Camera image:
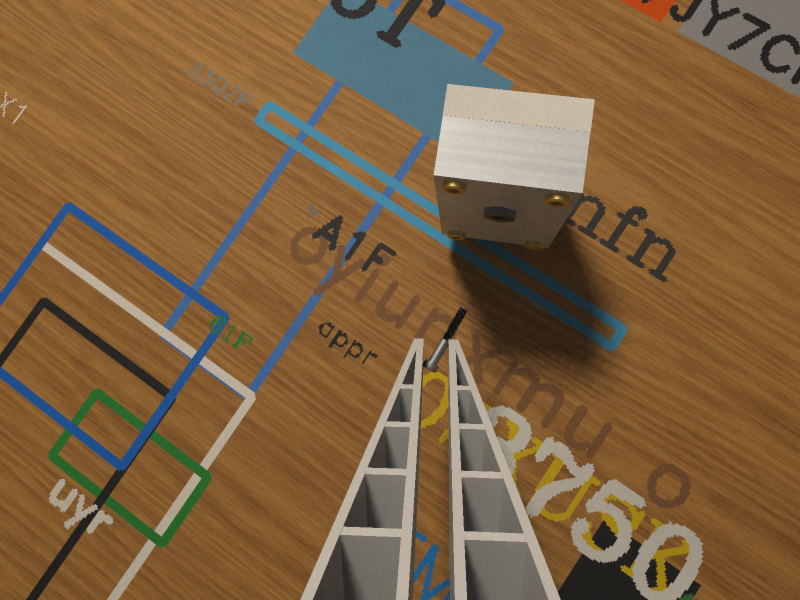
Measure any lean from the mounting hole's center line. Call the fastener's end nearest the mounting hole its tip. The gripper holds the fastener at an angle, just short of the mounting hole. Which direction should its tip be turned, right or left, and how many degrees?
Left, 22 degrees
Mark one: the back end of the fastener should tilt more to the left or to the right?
right
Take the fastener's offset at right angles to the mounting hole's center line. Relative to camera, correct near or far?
Near
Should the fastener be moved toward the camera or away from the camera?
toward the camera
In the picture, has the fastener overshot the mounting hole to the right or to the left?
It has overshot to the left.
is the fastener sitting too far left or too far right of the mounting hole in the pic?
too far left
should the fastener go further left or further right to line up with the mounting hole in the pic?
further right
